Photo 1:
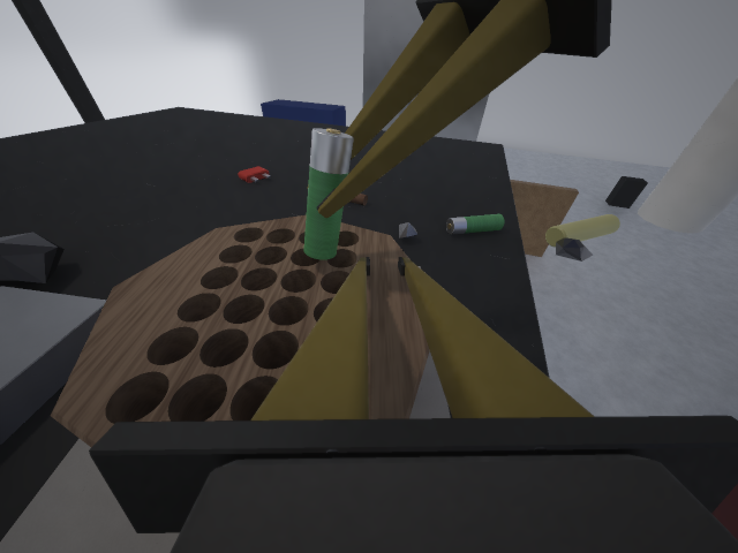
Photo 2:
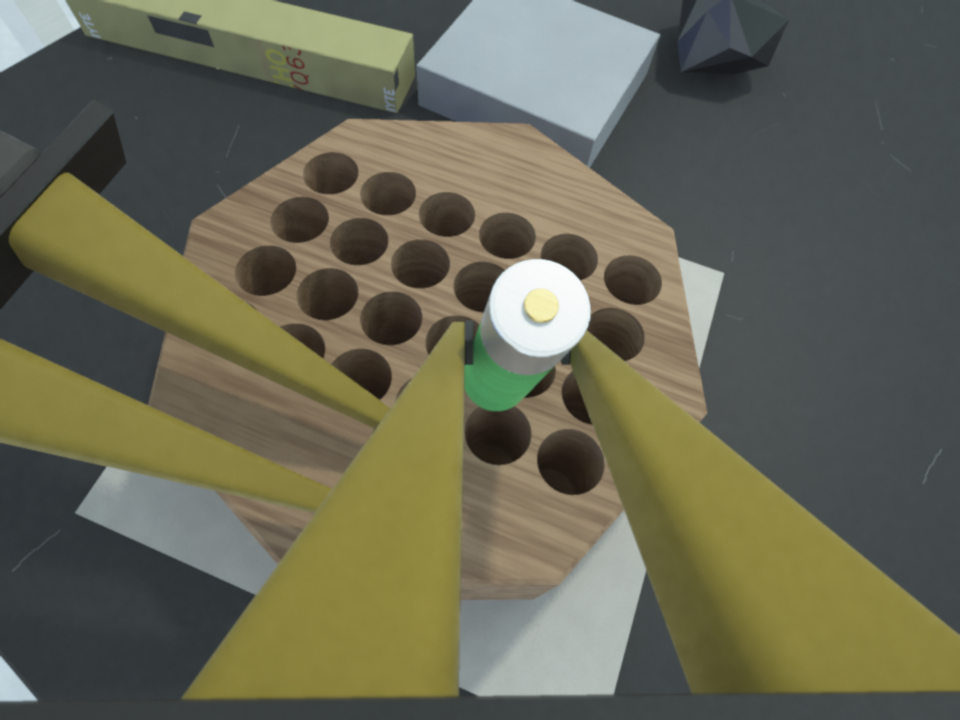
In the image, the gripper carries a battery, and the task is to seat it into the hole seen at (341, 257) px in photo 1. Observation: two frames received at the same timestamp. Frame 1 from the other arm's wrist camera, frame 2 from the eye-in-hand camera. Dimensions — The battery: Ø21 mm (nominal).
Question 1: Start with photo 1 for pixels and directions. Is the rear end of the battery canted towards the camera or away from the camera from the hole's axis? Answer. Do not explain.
away
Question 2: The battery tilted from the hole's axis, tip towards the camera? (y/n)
yes
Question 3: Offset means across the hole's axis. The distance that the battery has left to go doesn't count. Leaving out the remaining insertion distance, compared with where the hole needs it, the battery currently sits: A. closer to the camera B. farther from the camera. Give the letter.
A
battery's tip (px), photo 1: (320, 251)
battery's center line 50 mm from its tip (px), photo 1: (329, 173)
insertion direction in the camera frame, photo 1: [-0.03, 0.76, 0.65]
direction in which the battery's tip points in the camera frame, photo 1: [-0.20, 0.82, 0.54]
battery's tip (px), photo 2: (495, 378)
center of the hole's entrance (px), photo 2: (498, 432)
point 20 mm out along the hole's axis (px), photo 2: (503, 410)
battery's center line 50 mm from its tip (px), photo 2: (523, 334)
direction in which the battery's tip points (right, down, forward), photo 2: [-0.11, 0.24, 0.96]
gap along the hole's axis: 9.6 mm
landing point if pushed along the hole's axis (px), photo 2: (493, 390)
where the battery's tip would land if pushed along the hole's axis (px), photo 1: (321, 263)
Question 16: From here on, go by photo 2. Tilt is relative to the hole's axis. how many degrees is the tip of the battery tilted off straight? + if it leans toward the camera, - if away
-11°
